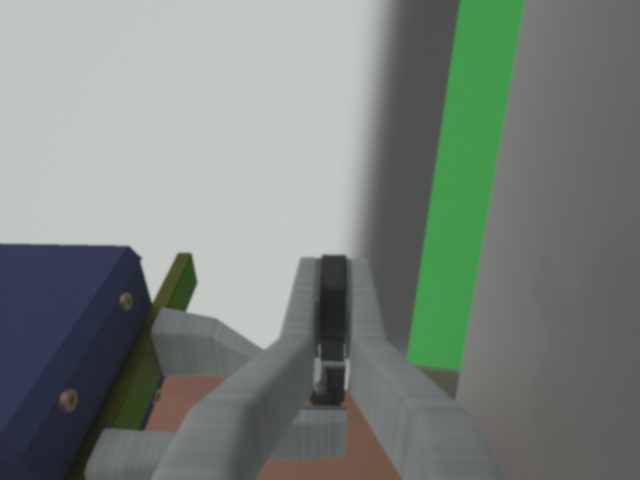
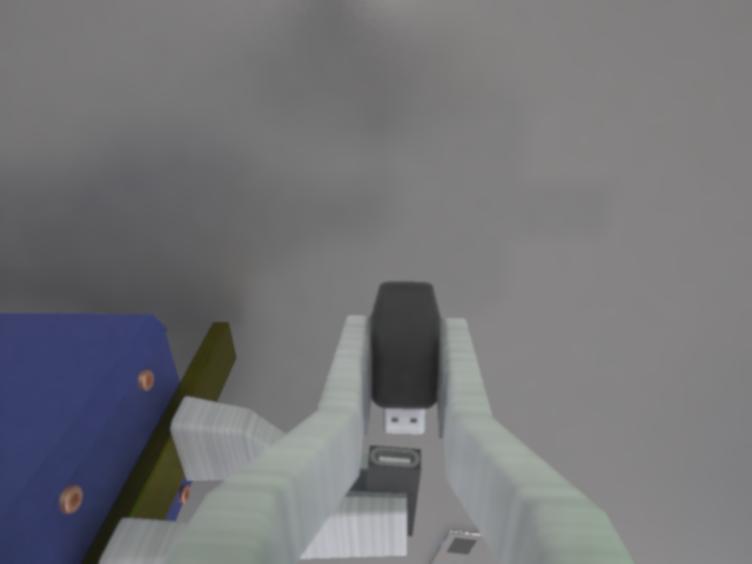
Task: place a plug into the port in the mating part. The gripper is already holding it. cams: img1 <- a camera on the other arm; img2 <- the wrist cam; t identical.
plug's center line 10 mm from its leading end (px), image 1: (324, 393)
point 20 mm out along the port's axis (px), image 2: (401, 388)
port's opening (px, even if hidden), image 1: (332, 342)
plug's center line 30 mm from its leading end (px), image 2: (406, 290)

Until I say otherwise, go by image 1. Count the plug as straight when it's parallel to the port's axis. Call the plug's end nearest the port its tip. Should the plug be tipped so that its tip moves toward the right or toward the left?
Its tip should move toward the right.
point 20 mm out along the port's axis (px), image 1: (331, 391)

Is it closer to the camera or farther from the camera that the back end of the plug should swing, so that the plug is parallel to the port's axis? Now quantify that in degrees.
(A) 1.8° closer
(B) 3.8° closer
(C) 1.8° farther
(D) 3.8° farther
D

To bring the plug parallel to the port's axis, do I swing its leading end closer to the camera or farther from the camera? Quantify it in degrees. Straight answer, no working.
closer, 3.8°
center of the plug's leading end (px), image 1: (317, 369)

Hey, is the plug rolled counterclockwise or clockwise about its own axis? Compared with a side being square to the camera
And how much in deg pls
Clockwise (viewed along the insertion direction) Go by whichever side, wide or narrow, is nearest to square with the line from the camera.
counterclockwise, 15.1°
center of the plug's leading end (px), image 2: (404, 430)
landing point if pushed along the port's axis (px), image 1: (317, 338)

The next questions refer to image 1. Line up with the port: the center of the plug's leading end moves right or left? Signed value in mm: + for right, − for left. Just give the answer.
+3.8

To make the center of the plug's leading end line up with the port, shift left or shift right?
right
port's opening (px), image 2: (394, 457)

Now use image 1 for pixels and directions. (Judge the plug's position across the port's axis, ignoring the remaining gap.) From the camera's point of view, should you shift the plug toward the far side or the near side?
The near side

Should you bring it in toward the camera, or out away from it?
In toward the camera
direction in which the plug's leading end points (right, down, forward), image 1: [-0.19, -0.82, -0.54]
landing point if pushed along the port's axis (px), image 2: (399, 472)
